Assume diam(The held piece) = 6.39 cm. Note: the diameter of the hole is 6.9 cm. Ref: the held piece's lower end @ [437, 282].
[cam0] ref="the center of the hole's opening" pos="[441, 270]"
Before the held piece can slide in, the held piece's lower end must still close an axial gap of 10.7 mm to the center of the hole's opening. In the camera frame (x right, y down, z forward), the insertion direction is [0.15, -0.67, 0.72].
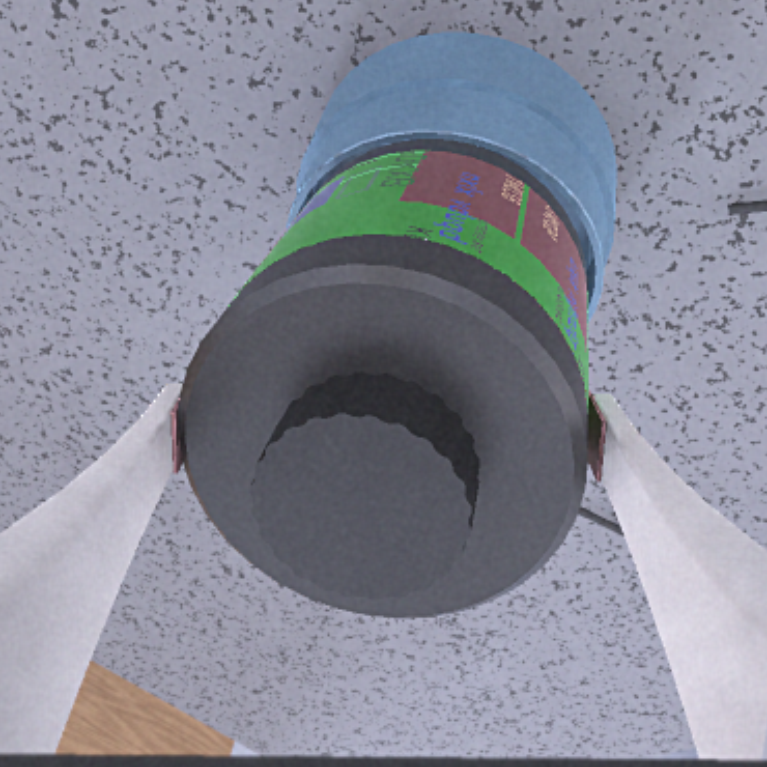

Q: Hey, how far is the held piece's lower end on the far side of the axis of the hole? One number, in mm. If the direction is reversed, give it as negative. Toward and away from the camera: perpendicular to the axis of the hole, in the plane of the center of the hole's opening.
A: -5
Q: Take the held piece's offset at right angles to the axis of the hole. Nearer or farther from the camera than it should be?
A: nearer
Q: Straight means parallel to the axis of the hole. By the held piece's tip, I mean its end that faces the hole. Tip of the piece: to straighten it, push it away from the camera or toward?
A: Toward
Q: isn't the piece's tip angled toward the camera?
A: no
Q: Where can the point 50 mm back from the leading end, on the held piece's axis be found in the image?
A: [398, 397]
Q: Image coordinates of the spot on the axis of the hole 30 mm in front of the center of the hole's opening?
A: [420, 363]
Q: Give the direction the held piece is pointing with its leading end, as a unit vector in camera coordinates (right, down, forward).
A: [0.13, -0.43, 0.89]
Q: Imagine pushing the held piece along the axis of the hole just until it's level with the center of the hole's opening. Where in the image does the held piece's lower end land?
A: [444, 251]
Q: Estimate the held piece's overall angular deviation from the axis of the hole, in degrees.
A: 17°
